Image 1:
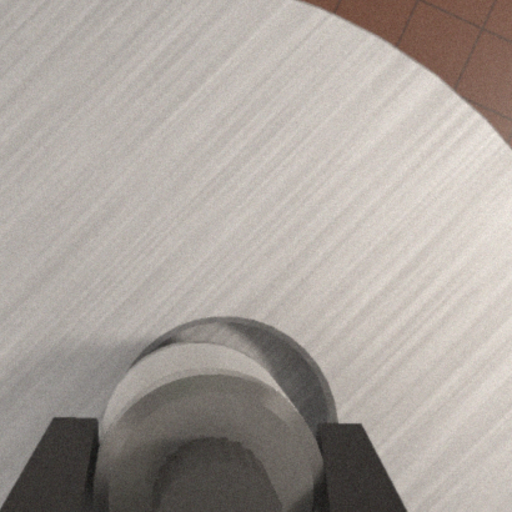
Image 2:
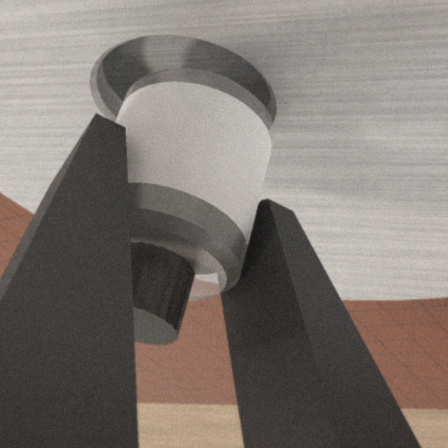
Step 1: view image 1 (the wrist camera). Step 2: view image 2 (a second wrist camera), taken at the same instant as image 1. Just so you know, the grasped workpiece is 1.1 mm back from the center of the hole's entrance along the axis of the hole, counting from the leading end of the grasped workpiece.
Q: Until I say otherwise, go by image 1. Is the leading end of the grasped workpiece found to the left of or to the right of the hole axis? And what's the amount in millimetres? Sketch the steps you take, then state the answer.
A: Leading end at (196, 431), hole at (224, 429)
Gap along the axis ≈ 1.1 mm
Pushed straight in, it lands at (196, 430)
Its miss has a component of 28.1 px to the left
Scale that way ≈ 6.11 px/mm
Offset = 28.1 / 6.11 = 4.6 mm
Final answer: 4.6 mm left

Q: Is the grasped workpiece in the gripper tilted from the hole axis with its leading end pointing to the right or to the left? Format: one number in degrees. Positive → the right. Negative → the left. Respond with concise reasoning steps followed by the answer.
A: Leading end at (196, 431)
30 mm back along its center line: (209, 484)
If it were straight, that would be at (192, 483)
The difference has a component of 16.8 px to the right
At about 7.56 px/mm, that's 16.8 / 7.56 = 2.2 mm
Its tail end leans asin(2.2 / 30) = 4° that way, so its leading end points to the left
Final answer: -4
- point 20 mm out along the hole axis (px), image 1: (226, 461)
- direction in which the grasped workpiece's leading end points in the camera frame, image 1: [-0.08, -0.01, 1.00]
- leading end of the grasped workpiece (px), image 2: (199, 115)
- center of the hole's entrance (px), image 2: (181, 101)
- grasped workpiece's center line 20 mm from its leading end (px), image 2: (174, 197)
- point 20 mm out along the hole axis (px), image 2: (160, 186)
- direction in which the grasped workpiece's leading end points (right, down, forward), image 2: [0.29, -0.83, 0.47]
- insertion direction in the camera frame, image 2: [0.23, -0.86, 0.45]
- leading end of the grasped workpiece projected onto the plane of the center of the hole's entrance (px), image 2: (200, 110)

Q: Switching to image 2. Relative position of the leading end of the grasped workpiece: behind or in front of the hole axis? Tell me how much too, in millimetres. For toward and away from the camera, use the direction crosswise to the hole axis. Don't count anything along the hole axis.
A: 1.8 mm behind

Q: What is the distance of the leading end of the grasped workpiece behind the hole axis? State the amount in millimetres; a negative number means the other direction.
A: 1.8
